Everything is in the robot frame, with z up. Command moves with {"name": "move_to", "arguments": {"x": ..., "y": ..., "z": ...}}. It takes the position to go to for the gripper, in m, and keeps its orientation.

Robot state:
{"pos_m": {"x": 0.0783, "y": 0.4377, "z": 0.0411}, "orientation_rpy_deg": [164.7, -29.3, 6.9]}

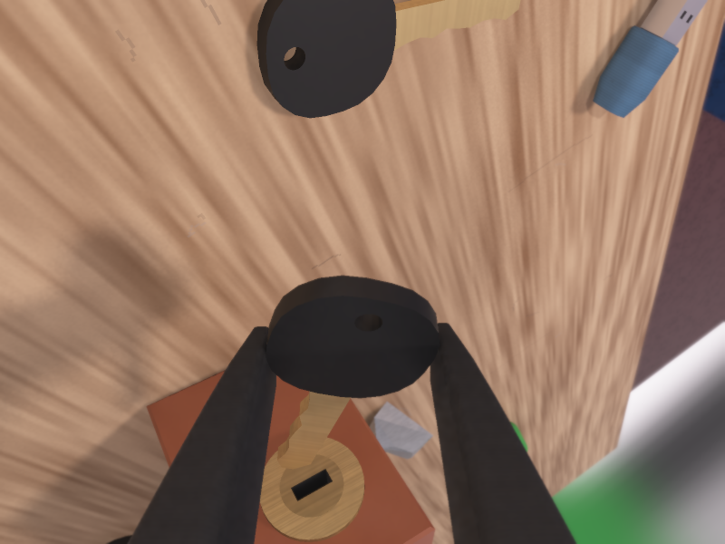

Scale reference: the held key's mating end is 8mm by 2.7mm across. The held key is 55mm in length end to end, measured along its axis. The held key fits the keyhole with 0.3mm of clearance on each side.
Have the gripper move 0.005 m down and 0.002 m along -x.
{"name": "move_to", "arguments": {"x": 0.0763, "y": 0.4377, "z": 0.0361}}
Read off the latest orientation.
[164.7, -29.3, 6.9]
